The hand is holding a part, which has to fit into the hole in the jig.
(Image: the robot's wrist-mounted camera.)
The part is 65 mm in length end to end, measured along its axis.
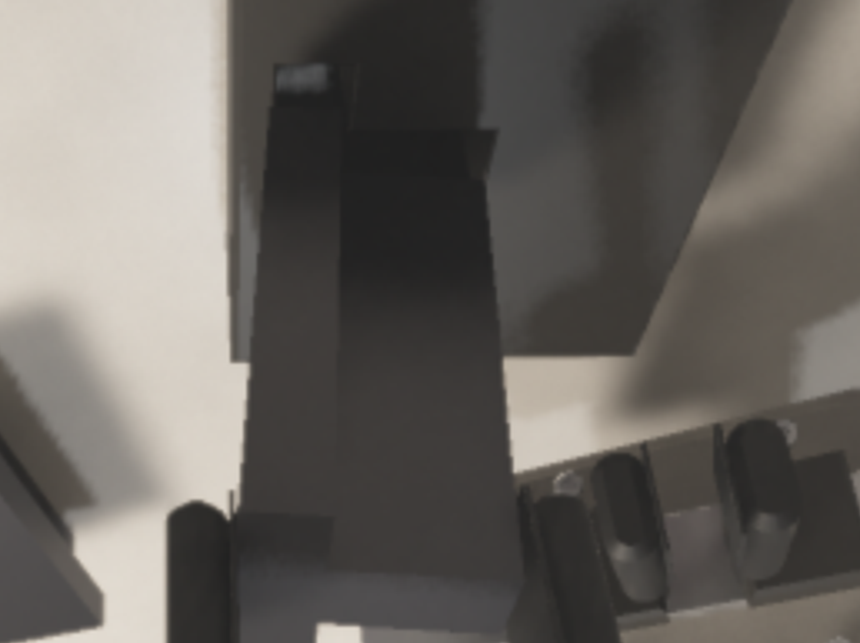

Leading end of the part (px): (371, 208)
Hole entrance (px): (379, 171)
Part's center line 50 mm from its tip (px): (372, 492)
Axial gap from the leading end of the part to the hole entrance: 6.2 mm
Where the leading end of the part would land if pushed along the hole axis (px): (366, 181)

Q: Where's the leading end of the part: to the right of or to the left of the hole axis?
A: Left

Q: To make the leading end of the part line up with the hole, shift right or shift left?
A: Right

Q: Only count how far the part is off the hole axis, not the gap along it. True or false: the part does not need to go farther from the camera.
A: True

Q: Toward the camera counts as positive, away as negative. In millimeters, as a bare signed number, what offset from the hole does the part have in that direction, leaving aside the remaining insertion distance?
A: -1.1

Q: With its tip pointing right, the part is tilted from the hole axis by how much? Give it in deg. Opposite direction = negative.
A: 6

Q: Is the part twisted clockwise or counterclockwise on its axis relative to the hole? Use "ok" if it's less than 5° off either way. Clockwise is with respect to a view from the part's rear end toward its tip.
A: ok
